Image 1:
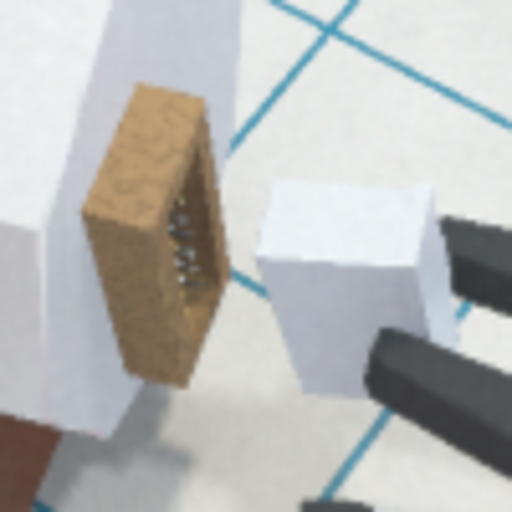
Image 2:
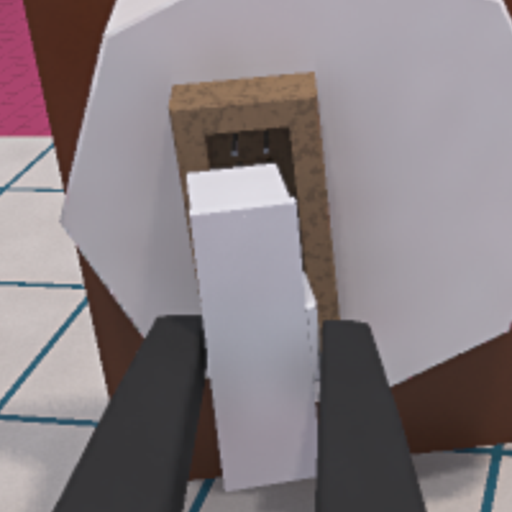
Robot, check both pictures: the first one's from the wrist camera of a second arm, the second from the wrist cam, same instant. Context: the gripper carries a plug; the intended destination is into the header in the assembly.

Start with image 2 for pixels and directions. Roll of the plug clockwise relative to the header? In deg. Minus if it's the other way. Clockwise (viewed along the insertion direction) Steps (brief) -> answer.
Across its leading end, its midline runs from [201, 295] to [287, 284]
Matched to the header, that would run from [201, 296] to [287, 283]
So it's rolled about 1° clockwise
So: 1
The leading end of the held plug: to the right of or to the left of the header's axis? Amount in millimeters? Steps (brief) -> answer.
Leading end at [244, 289], header at [261, 240]
Gap along the axis ≈ 12.9 mm
Pushed straight in, it lands at [245, 242]
Its miss has a component of 15.5 px left
Scale that way ≈ 7.35 px/mm
Offset = 15.5 / 7.35 = 2.1 mm
So: 2.1 mm left
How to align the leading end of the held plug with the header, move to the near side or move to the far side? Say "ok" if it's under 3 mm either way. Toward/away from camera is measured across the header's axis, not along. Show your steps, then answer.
Image 2: leading end at [244, 289], header at [261, 240]
Image 1: leading end at [287, 292], header at [196, 253]
Let g be the gap along the axis, d the offset away from image 2's camera, and s the offset to the right in image 2
s ≈ -2.1 mm
In image 2 it looks 6.3 mm out along the axis: 0.46 g + 0.89 d + 0.01 s = 6.3
In image 1 it looks 12.2 mm out along the axis: 0.97 g + 0.2 d + 0.15 s = 12.2
Solving: g = 12.8 mm, d = 0.5 mm
So: ok
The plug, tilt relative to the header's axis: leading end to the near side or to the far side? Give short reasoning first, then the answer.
If it were straight, the plug would be seen about 30° from end-on
It's seen about 22° from end-on
Its back end leans 30 - 22 = 8° to the near side, so its leading end points to the far side
So: far side
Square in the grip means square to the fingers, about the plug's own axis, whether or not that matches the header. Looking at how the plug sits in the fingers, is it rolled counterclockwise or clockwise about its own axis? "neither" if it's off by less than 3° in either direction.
counterclockwise
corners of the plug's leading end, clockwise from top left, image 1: [272, 180], [317, 323], [301, 393], [252, 256]
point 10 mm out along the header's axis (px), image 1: [270, 272]
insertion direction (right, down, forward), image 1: [-0.96, -0.25, 0.15]
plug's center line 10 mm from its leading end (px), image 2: [251, 319]
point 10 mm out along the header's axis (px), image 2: [261, 276]
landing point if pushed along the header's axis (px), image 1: [190, 267]
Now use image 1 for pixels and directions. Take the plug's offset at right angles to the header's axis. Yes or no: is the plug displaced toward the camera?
Yes
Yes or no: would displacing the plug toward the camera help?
No
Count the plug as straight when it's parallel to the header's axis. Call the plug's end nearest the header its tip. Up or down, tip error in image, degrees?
Down 9°
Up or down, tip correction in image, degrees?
Up 9°
